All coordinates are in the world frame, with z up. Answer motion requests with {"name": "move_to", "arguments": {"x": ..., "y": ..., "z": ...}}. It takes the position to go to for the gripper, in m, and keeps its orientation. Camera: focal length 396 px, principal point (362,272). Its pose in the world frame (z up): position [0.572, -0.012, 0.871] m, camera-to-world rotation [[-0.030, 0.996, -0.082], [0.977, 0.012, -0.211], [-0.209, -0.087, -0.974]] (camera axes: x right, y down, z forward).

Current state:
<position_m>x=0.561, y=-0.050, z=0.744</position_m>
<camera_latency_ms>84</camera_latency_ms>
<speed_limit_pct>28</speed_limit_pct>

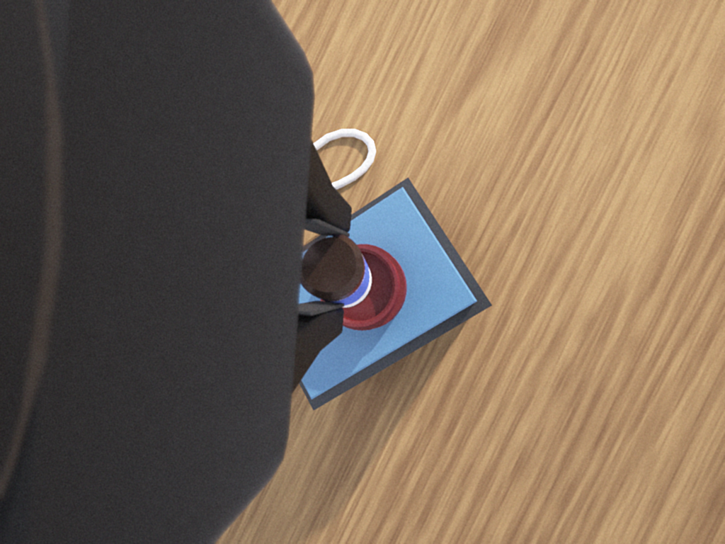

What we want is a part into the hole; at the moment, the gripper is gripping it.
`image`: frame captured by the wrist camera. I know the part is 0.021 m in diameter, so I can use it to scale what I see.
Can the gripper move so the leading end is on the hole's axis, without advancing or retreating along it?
{"name": "move_to", "arguments": {"x": 0.562, "y": -0.048, "z": 0.744}}
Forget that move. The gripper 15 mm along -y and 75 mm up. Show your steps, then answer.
Now at x=0.561, y=-0.050, z=0.744
Move by x=0.000, y=-0.015, z=0.075
x: 0.561 + 0.000 = 0.561
y: -0.050 - 0.015 = -0.065
z: 0.744 + 0.075 = 0.819
=> {"name": "move_to", "arguments": {"x": 0.561, "y": -0.065, "z": 0.819}}
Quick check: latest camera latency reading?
84 ms
